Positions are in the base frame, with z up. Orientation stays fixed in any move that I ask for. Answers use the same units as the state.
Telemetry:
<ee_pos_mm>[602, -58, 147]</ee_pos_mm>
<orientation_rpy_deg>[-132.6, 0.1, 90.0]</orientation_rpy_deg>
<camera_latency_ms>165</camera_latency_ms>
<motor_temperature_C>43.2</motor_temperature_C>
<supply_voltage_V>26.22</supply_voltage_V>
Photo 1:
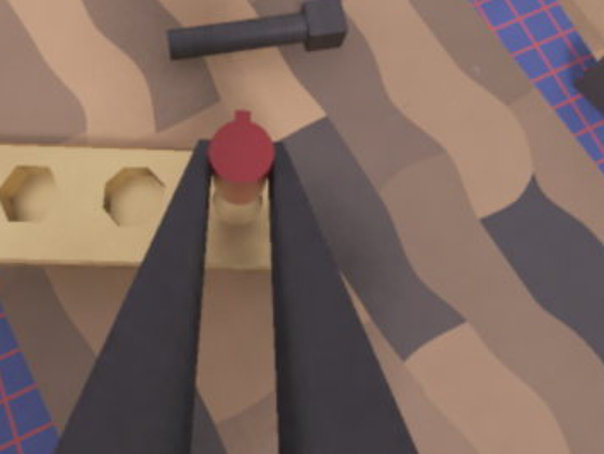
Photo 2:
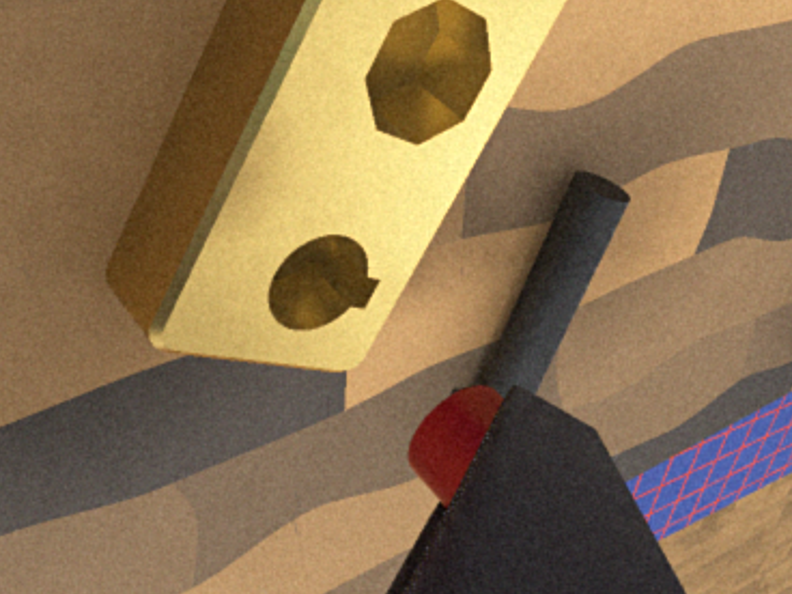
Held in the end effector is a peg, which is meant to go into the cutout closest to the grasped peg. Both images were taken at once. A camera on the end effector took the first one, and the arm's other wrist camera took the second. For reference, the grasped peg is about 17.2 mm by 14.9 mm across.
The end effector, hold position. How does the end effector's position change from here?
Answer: [0, 0, 0]

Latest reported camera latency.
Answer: 165 ms
